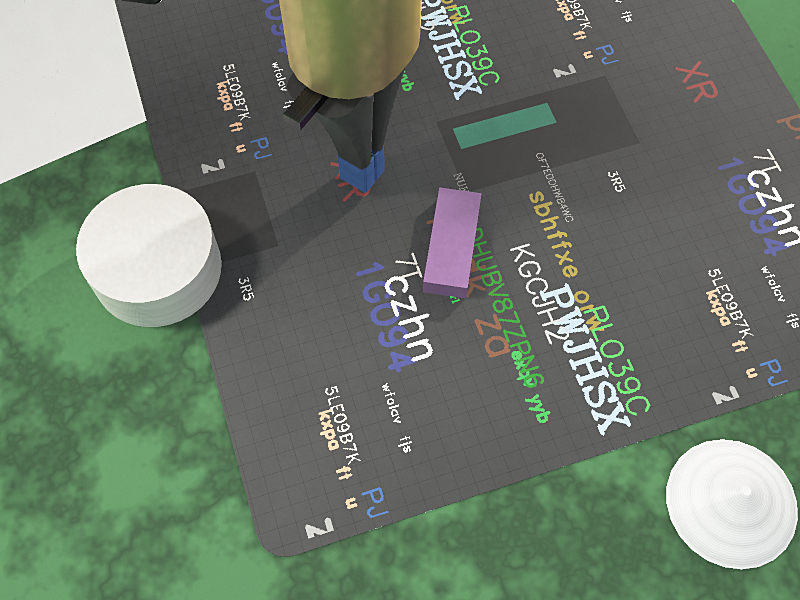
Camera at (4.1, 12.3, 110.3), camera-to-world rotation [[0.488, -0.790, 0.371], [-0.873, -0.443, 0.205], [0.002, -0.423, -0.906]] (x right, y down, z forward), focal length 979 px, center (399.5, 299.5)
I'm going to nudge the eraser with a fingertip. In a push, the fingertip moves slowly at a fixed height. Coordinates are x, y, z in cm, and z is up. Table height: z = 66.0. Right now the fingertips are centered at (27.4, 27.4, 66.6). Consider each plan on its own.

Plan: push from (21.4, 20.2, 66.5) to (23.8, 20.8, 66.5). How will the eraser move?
It slides along with almost no turn.

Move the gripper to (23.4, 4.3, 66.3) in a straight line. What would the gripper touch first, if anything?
The eraser

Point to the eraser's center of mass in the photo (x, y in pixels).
(452, 242)
